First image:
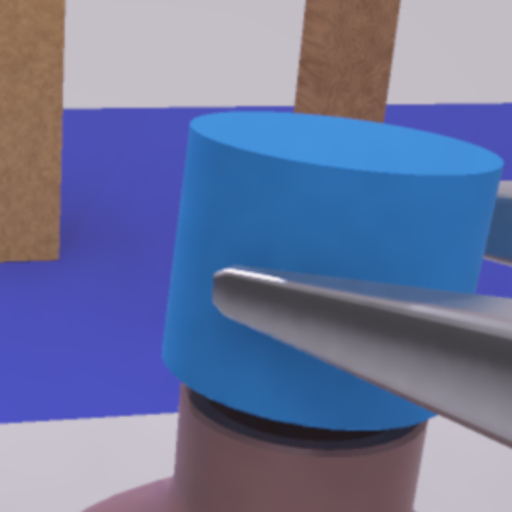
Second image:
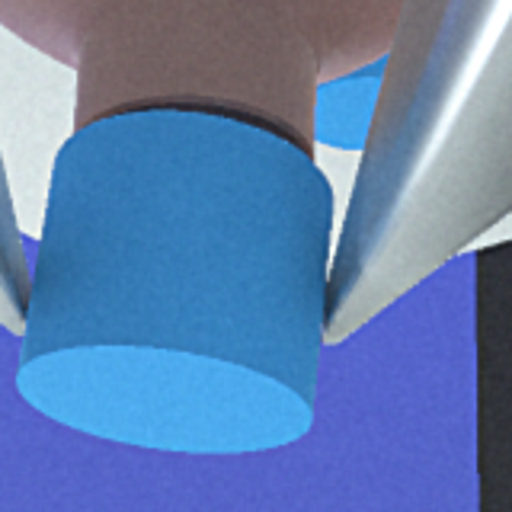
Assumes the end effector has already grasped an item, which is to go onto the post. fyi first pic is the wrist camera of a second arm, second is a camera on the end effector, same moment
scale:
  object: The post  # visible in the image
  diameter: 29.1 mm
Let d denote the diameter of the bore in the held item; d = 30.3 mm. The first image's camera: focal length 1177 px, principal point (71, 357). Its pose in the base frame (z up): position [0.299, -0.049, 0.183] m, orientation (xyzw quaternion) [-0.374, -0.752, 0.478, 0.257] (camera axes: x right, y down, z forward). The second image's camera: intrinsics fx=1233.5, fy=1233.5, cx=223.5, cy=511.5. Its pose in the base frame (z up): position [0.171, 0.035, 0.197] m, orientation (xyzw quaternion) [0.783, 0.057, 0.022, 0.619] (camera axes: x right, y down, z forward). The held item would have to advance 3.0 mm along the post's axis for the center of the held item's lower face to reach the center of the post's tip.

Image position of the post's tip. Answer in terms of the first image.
(302, 393)

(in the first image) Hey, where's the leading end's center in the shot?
(303, 370)

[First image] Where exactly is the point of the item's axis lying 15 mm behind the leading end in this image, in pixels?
(324, 247)

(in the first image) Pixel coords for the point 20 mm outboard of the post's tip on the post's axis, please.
(322, 232)

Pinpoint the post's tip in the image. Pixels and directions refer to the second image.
(193, 167)

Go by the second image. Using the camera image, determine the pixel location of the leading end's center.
(194, 191)

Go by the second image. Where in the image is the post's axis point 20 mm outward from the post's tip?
(185, 323)

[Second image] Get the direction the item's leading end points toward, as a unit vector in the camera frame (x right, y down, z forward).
[0.12, -0.96, 0.26]

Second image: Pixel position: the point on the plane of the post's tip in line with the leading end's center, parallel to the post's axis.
(195, 168)

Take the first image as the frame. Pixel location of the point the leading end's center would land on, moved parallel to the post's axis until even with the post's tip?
(301, 393)

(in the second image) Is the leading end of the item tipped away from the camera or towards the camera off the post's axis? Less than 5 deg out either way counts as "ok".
ok

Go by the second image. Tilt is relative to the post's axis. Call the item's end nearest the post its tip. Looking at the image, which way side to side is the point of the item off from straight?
Right
